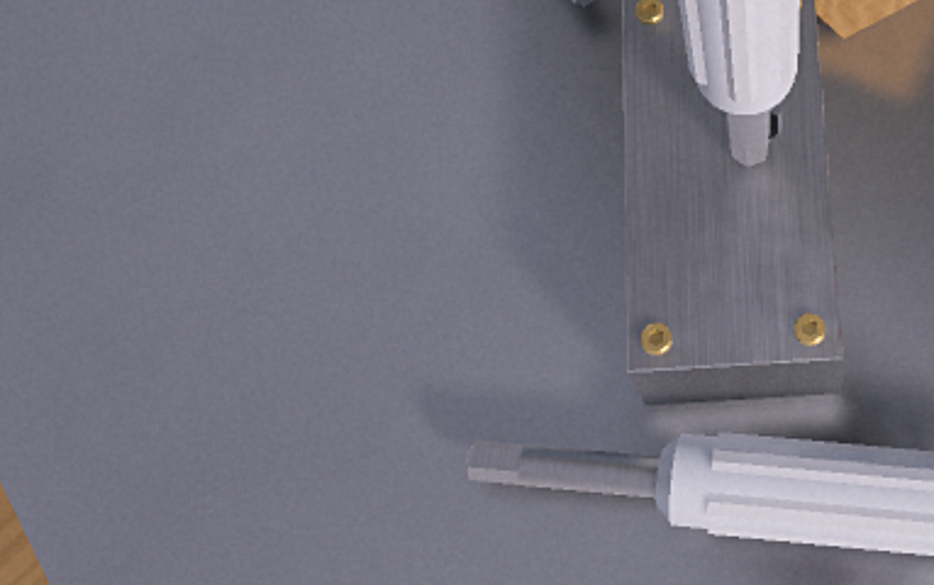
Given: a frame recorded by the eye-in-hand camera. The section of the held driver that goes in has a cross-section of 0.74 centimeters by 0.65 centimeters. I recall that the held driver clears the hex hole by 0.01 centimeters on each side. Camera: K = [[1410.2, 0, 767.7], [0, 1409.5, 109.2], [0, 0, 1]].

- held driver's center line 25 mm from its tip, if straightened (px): [742, 94]
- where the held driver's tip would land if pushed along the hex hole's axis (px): [750, 152]
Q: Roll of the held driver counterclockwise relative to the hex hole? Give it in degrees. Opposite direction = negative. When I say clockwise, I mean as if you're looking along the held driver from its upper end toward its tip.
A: -11
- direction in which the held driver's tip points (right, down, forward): [0.01, 0.37, 0.93]
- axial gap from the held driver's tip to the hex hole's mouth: 1.2 mm
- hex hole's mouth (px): [760, 123]
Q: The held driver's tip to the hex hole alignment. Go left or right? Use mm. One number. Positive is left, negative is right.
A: -2.5
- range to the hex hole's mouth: 26.9 cm
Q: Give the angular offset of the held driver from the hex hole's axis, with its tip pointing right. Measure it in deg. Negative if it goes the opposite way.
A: -1
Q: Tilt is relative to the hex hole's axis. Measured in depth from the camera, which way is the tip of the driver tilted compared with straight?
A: Away from the camera
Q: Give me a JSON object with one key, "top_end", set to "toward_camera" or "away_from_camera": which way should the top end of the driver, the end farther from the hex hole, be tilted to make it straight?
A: {"top_end": "away_from_camera"}
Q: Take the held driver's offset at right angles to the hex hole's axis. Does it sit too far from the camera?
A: No.
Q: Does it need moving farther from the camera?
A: Yes.
